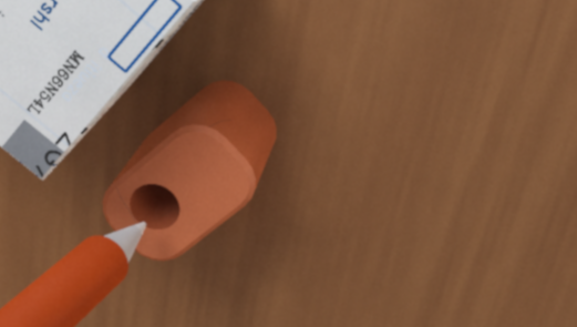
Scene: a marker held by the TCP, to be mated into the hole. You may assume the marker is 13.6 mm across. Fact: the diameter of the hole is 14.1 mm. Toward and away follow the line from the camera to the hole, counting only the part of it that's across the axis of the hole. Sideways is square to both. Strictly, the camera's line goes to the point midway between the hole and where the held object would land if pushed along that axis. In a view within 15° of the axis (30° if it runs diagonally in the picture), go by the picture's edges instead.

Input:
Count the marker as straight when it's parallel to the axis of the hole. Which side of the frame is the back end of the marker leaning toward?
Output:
Left

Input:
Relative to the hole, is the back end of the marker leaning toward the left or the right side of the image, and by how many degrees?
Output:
Toward the left side, 10 degrees

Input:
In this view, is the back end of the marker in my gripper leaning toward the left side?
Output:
Yes

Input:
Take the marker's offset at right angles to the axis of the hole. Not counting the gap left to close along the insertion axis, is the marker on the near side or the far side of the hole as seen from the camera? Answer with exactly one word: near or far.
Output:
far
